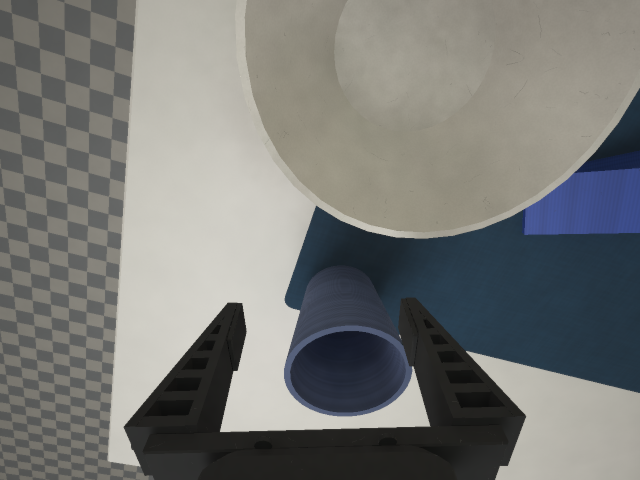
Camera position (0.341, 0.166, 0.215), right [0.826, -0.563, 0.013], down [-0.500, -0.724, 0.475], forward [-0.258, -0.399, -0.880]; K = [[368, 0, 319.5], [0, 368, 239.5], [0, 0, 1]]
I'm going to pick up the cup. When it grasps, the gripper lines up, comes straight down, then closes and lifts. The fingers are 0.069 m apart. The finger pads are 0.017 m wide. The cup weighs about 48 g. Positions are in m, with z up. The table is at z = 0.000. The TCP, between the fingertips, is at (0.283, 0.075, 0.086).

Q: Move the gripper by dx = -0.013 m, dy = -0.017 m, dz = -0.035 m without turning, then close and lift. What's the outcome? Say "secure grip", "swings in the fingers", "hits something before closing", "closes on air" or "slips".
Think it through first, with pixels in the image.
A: Open fingertips: (257, 305) and (380, 302)
Their height above the table: 0.051 m
Way in: a finger hits the cup at (387, 338).
Answer: hits something before closing

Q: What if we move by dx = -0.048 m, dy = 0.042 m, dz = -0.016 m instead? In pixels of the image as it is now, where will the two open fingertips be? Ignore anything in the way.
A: (114, 282) and (259, 278)

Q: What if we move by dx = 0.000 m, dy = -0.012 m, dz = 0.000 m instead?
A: (261, 333) and (411, 329)

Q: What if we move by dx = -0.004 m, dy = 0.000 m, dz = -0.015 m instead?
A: (243, 300) and (385, 297)

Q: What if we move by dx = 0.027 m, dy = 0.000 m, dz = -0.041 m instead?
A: (297, 242) and (428, 239)

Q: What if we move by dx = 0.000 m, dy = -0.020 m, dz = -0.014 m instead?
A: (274, 323) and (412, 319)

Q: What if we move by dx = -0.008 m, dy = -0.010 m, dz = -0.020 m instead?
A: (251, 310) and (386, 306)

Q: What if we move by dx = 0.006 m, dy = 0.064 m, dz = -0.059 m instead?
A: (193, 156) and (327, 152)
